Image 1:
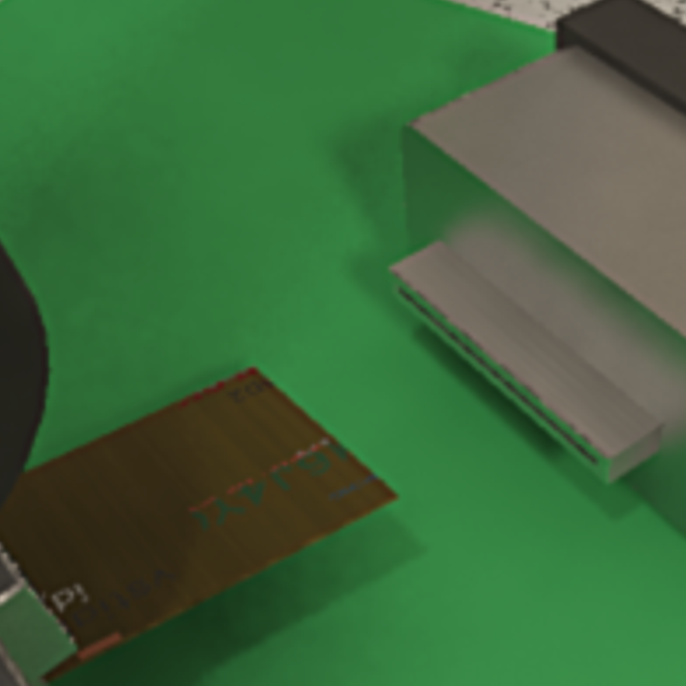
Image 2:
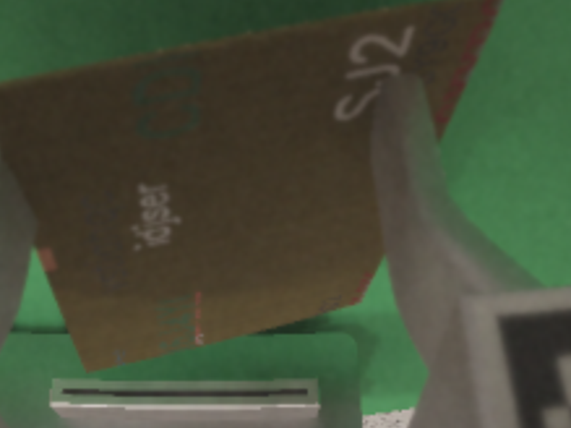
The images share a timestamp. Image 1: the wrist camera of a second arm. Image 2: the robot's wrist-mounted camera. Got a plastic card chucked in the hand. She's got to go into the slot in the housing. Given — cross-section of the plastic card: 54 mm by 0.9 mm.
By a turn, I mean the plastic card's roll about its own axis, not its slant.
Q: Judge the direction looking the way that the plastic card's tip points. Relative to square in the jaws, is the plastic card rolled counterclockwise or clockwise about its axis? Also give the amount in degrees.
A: 16.0° counterclockwise
